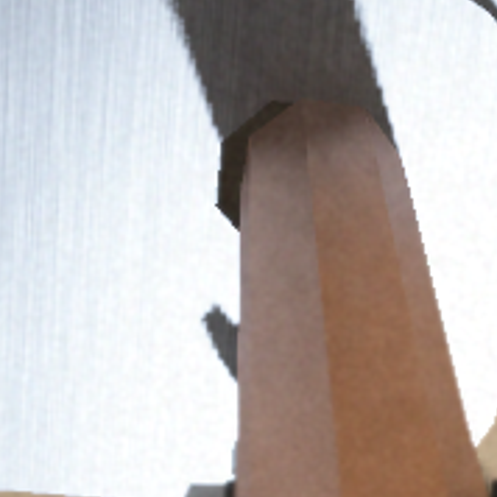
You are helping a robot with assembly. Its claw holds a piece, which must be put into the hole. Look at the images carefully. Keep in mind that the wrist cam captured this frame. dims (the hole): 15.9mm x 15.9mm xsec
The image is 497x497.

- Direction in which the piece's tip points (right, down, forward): [0.00, -0.45, 0.89]
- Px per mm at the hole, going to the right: 9.8
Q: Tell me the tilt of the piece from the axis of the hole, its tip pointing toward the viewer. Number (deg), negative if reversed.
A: 0
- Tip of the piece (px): [320, 178]
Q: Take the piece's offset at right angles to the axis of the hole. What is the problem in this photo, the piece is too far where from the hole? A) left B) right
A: B
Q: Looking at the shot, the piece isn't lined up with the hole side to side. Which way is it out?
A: Right
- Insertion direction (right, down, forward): [0.00, -0.45, 0.89]
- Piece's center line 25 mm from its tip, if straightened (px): [329, 255]
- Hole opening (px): [296, 181]
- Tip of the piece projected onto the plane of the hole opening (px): [320, 178]
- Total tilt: 0 degrees
